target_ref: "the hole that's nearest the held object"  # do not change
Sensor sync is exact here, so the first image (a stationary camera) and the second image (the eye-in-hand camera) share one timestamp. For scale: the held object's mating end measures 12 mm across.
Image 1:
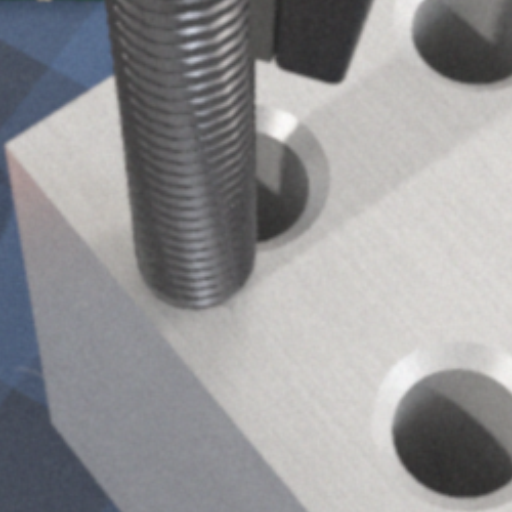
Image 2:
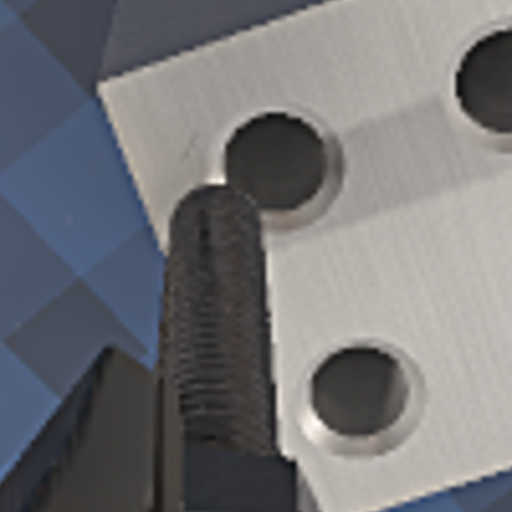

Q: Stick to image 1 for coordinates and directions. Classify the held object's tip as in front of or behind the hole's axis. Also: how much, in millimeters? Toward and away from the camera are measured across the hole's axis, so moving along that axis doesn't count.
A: 9 mm in front
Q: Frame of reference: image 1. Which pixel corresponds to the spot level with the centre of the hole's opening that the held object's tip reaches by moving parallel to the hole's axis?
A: (195, 258)
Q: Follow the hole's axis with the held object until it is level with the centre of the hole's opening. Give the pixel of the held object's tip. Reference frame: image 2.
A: (216, 224)
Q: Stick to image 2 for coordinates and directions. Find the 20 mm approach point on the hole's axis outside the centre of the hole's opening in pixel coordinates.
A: (288, 224)
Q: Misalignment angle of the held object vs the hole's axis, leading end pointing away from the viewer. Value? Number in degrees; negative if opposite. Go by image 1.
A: 3
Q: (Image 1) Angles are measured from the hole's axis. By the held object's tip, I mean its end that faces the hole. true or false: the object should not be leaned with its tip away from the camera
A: true
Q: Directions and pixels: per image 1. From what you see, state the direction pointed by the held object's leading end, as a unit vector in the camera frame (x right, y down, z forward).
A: [0.01, 0.46, 0.89]
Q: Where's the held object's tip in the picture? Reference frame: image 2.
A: (216, 225)
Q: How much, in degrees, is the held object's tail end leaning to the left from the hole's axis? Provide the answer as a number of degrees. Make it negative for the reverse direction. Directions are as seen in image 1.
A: 1
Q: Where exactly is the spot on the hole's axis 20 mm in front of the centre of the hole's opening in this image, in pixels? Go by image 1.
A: (247, 71)
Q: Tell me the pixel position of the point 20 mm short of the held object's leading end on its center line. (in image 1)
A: (190, 165)
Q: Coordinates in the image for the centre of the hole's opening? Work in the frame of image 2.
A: (275, 168)
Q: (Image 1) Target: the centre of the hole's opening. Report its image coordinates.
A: (244, 177)
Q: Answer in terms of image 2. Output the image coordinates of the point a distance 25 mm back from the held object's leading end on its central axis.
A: (215, 315)
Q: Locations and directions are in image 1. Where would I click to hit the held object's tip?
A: (195, 257)
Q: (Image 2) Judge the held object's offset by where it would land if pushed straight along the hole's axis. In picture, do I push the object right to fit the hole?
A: Yes
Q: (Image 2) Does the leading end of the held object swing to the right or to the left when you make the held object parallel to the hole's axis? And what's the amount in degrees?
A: 2° left
